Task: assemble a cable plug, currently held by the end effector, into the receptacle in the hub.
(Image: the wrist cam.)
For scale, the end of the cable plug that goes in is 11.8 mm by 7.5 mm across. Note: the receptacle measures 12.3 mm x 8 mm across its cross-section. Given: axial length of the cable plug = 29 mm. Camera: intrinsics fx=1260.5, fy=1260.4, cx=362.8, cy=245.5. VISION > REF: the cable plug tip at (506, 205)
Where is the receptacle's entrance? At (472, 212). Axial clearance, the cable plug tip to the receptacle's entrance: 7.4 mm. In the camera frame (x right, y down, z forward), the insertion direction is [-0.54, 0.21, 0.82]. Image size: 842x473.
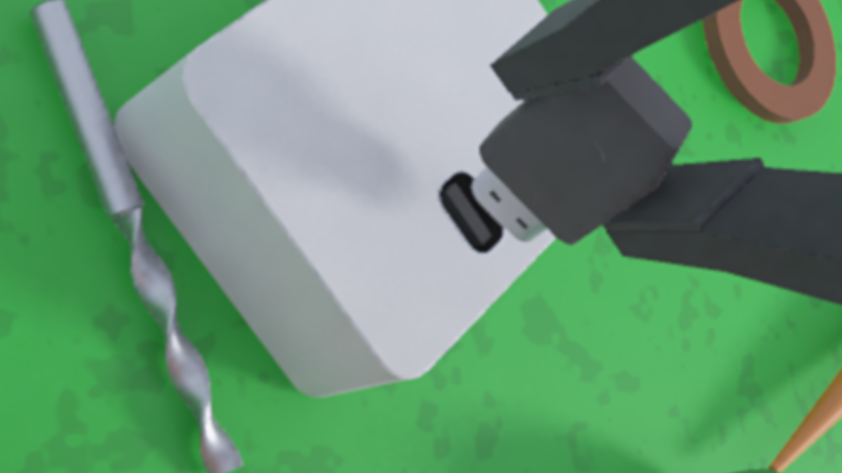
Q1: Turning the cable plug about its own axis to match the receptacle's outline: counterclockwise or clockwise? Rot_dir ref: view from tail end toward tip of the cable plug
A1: clockwise

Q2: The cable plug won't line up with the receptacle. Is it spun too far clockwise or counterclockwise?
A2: It's spun 4° too far counterclockwise.

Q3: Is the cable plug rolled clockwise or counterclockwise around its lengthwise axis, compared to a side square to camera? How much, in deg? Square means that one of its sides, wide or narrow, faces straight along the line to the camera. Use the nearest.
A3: 10° counterclockwise

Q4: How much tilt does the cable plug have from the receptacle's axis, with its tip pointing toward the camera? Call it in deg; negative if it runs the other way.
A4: 6

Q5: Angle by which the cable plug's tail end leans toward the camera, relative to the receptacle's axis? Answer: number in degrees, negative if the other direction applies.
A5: -6
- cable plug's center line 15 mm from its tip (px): (575, 152)
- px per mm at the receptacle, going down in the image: 6.9
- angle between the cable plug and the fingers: 30°
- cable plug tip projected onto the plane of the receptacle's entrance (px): (474, 217)
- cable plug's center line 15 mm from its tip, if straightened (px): (578, 179)
